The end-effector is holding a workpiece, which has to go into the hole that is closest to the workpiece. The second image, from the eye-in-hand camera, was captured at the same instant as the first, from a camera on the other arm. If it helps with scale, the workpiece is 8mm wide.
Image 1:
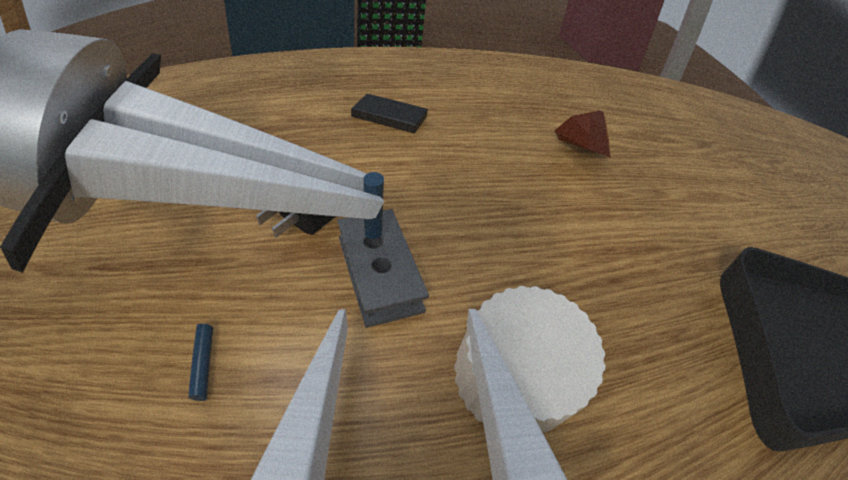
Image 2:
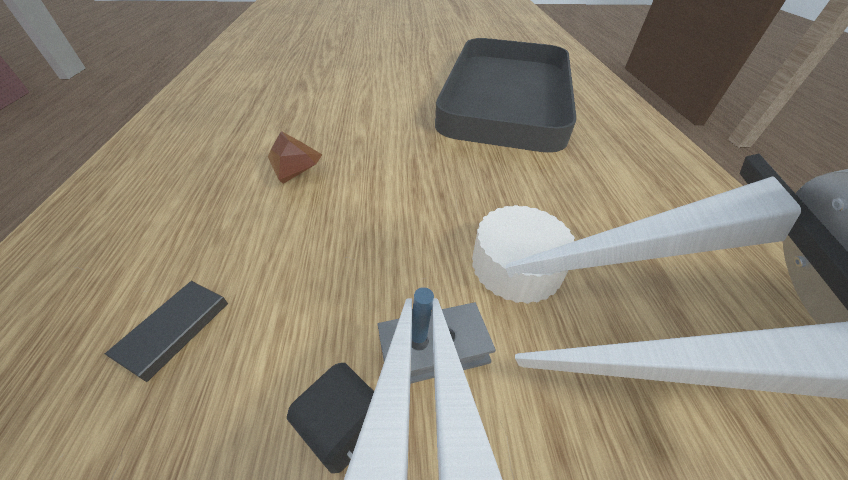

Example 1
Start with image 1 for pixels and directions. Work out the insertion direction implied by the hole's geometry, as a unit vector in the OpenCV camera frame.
[-0.08, 0.64, 0.76]
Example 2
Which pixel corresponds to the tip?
(373, 232)
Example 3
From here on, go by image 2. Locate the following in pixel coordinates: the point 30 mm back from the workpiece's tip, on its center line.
(423, 299)
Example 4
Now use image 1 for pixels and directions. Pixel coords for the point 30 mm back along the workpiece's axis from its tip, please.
(373, 184)
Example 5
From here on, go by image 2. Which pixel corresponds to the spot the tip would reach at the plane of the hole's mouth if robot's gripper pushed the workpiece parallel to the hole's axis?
(418, 341)
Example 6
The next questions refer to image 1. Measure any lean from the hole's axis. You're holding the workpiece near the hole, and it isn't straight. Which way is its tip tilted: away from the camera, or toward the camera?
away
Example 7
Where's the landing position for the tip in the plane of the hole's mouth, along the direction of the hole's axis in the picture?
(373, 240)
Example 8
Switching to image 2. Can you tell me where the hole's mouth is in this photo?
(418, 341)
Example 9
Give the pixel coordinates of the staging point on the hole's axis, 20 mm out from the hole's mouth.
(419, 319)
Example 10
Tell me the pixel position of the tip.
(418, 335)
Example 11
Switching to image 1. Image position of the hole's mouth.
(373, 240)
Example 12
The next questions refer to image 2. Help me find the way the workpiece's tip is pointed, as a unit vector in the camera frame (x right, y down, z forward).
[-0.08, 0.68, 0.73]
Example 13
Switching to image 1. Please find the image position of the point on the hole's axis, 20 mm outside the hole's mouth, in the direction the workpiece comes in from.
(373, 209)
